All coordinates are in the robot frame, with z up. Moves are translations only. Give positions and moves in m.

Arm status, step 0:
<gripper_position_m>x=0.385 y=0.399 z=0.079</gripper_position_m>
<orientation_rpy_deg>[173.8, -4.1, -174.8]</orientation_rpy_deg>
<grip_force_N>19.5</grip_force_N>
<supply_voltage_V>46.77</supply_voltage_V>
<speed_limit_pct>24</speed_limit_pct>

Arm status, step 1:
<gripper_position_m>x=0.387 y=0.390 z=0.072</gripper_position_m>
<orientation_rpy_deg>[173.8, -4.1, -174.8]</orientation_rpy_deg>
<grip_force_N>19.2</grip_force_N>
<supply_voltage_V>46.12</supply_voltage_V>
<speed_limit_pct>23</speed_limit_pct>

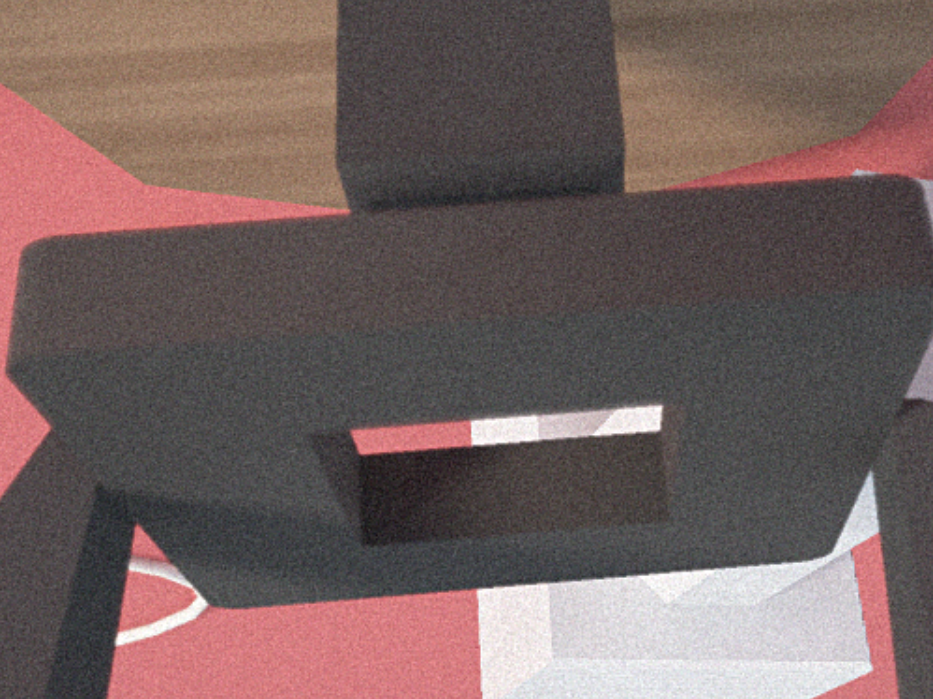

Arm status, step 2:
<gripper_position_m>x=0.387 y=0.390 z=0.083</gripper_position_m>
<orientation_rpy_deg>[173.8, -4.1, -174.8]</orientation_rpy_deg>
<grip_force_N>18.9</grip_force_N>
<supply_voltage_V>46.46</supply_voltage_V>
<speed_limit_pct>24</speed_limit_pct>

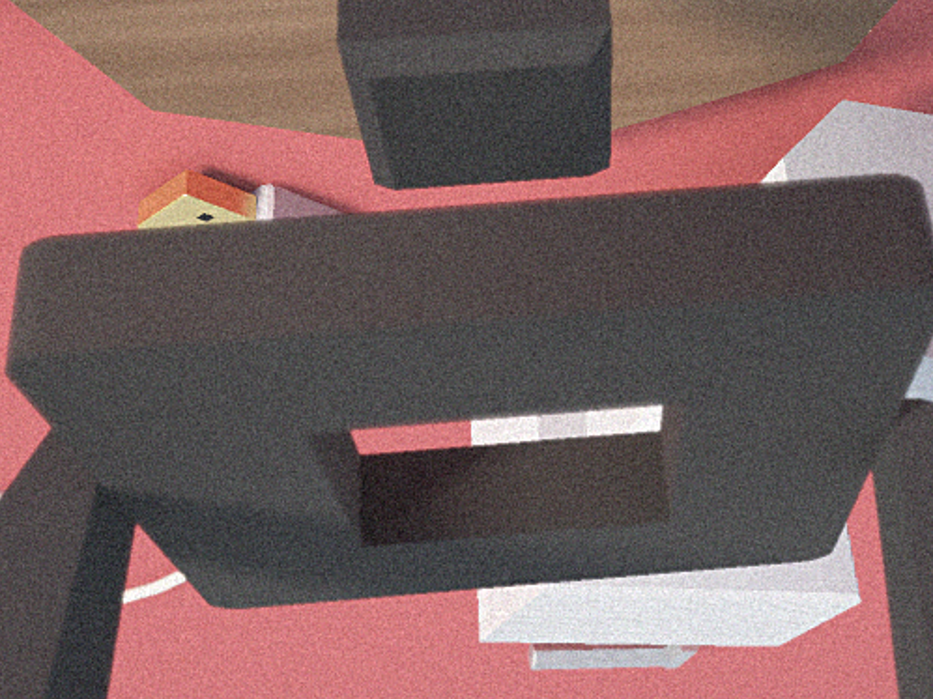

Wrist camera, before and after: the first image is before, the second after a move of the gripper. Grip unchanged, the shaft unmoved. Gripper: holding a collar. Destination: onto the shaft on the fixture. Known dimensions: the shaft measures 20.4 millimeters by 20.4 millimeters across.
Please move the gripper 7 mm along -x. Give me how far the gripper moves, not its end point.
x=-0.007 y=0.000 z=0.000
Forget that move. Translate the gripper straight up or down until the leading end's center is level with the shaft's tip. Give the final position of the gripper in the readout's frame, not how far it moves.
x=0.387 y=0.390 z=0.062
